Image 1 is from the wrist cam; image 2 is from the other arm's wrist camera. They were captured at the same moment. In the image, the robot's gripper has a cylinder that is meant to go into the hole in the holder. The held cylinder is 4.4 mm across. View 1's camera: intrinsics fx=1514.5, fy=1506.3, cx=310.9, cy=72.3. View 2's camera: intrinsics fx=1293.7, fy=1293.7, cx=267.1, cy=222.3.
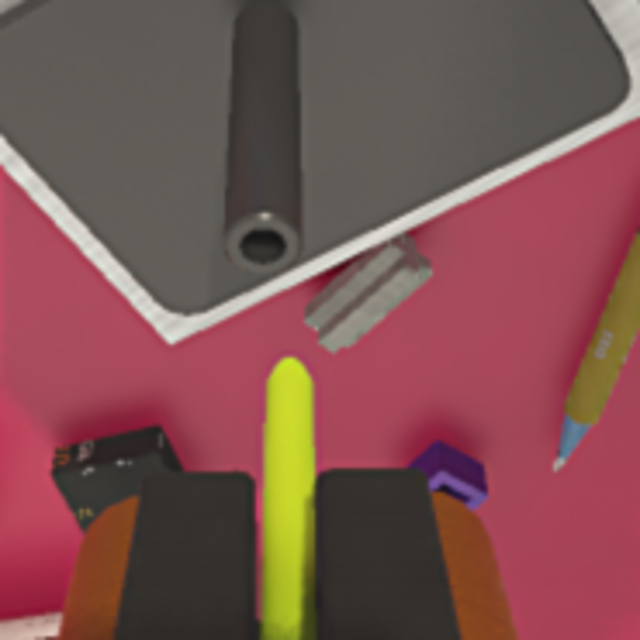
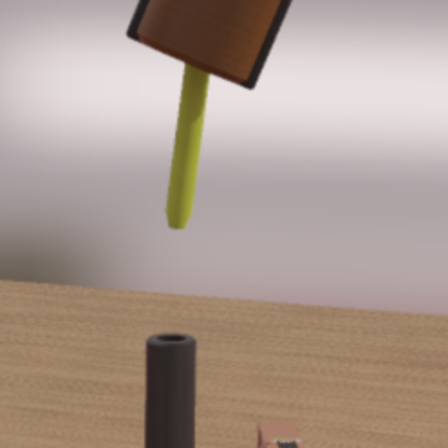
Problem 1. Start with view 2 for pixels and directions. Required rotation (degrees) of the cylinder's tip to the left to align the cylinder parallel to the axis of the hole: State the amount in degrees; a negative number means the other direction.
-6

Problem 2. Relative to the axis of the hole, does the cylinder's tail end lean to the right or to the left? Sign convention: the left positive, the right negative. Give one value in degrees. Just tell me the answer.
-6

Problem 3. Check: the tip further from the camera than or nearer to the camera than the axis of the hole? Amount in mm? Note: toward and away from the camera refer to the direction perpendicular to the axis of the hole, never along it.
nearer, 2.8 mm

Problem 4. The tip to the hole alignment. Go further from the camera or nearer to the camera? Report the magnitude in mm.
further, 2.8 mm
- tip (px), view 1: (289, 368)
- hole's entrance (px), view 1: (263, 246)
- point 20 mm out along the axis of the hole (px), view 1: (261, 379)
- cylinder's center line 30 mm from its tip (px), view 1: (288, 606)
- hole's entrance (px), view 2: (171, 338)
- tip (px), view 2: (176, 228)
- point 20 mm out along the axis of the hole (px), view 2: (173, 221)
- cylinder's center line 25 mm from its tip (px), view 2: (196, 78)
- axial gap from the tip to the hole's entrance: 19.3 mm
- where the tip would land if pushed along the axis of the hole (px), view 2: (174, 342)
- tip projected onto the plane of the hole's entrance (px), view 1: (288, 241)
